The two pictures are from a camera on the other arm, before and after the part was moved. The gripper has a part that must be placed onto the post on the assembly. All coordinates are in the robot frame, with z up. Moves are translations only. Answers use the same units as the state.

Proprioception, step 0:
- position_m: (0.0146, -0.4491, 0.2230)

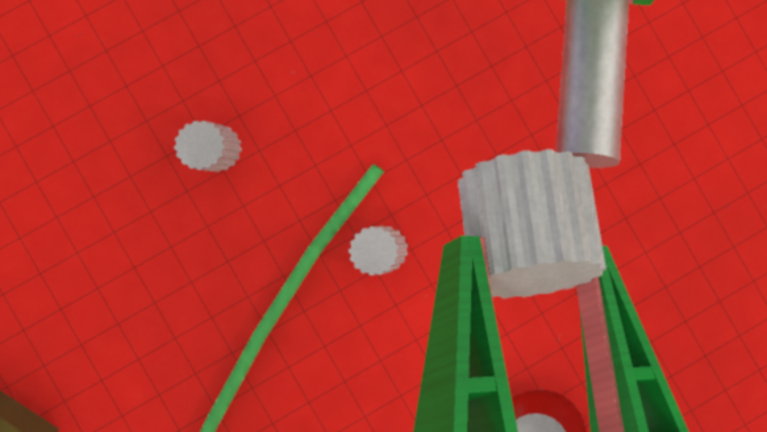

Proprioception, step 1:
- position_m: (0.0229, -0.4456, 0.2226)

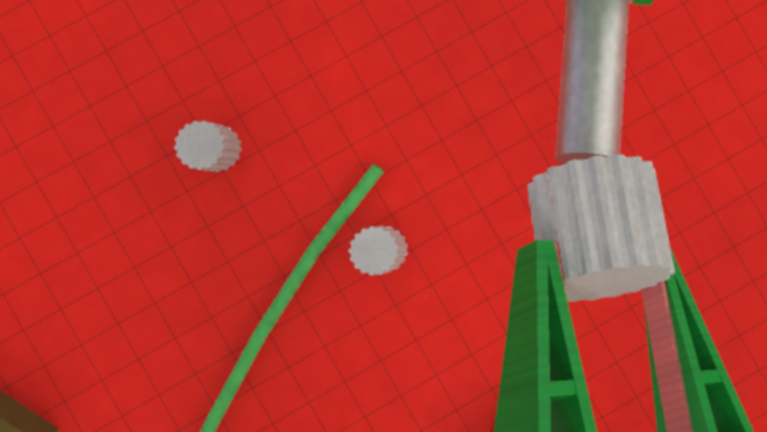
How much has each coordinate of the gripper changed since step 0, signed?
(0.0083, 0.0035, -0.0004)
